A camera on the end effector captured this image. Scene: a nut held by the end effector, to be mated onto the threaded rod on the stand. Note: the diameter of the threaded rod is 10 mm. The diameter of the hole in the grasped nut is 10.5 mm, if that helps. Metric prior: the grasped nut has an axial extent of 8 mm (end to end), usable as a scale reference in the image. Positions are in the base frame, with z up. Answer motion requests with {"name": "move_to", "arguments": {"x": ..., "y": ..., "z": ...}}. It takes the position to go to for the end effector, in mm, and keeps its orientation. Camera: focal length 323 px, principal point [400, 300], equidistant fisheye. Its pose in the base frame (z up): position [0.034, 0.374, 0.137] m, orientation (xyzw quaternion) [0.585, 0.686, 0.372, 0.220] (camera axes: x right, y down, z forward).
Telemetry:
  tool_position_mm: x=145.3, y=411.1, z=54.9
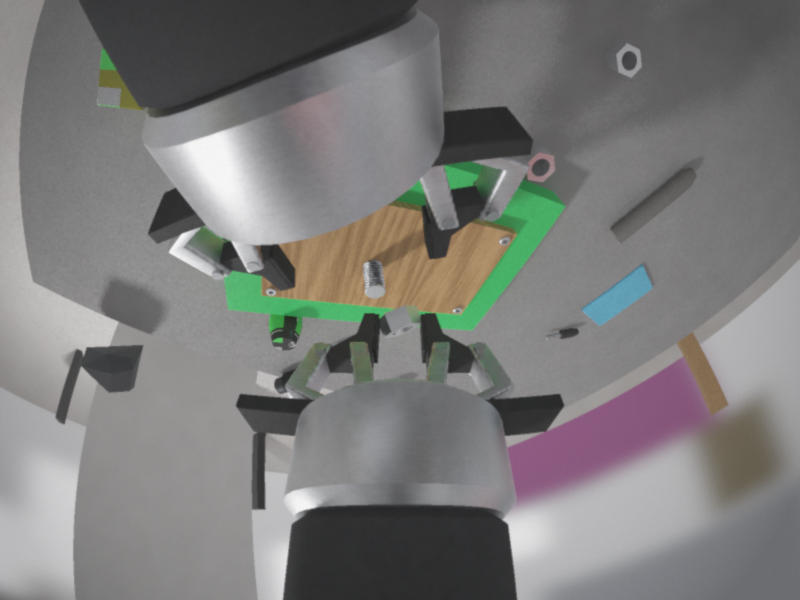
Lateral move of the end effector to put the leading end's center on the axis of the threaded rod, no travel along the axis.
{"name": "move_to", "arguments": {"x": 148.8, "y": 403.5, "z": 54.9}}

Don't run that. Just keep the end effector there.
{"name": "move_to", "arguments": {"x": 145.3, "y": 411.1, "z": 54.9}}
